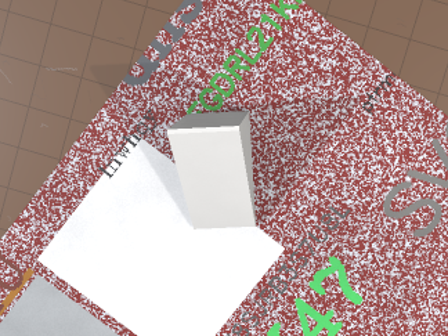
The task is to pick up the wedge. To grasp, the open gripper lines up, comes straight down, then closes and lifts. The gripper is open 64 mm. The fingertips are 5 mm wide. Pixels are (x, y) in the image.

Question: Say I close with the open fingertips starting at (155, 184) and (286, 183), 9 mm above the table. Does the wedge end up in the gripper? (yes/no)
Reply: yes
